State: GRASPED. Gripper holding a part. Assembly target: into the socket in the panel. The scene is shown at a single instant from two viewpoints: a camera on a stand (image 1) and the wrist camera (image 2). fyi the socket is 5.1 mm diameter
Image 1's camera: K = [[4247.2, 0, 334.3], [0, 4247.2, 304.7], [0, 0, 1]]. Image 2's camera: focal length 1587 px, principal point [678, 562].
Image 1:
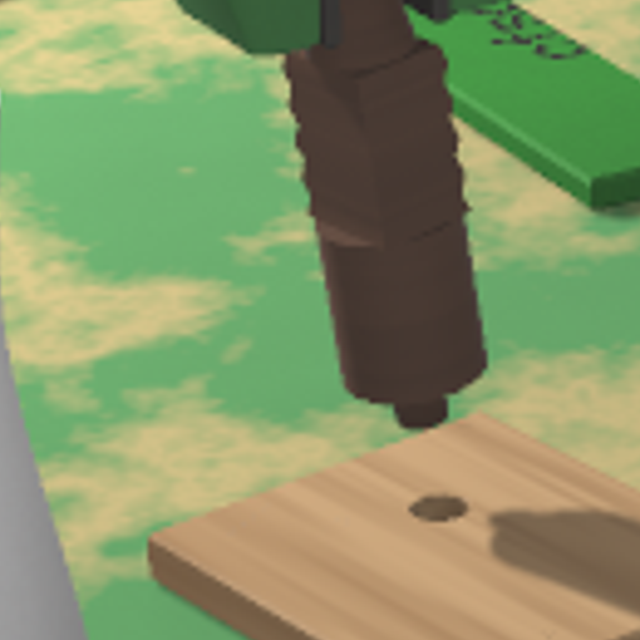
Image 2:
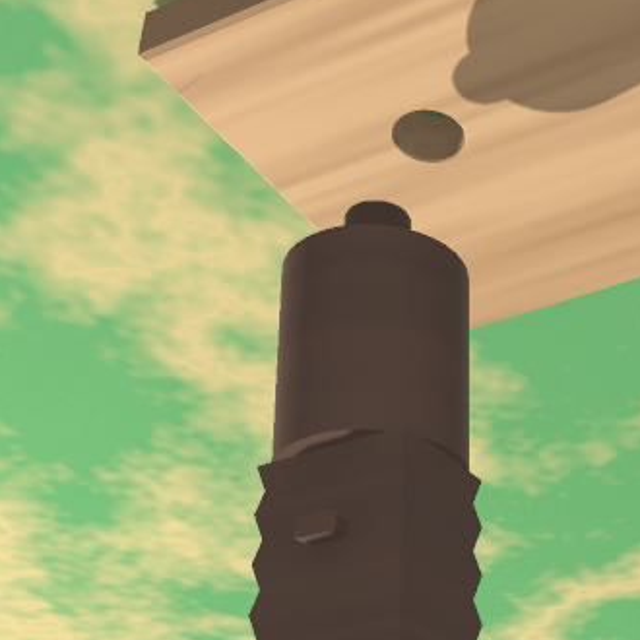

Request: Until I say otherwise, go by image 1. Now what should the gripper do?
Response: Tilt the part's back end 5° right and 3° away from the camera, pivoting on its tip. Move the part 1 mm right and 3 mm toward the camera. Then push it straight in.

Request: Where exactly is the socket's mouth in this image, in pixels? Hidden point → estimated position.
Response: [440, 507]

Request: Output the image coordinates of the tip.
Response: [422, 418]

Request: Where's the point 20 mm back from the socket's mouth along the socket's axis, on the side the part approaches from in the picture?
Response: [426, 292]

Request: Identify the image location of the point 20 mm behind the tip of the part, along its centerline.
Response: [388, 208]

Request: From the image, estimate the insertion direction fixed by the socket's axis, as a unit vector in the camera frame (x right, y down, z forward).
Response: [0.07, 0.92, 0.40]

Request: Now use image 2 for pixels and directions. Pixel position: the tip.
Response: [377, 218]

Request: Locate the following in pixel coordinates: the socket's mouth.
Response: [429, 136]

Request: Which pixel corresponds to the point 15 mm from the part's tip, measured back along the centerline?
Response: [372, 411]

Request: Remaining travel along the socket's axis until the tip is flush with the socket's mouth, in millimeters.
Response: 7 mm

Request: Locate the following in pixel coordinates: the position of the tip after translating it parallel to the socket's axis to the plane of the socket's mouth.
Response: [385, 141]

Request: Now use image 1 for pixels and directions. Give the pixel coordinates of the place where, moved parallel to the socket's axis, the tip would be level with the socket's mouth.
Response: [427, 492]

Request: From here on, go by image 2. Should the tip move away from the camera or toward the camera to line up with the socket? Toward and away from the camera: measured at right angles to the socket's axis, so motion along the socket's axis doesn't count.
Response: Toward

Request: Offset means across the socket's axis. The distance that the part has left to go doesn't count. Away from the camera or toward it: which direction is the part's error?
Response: Away from the camera.
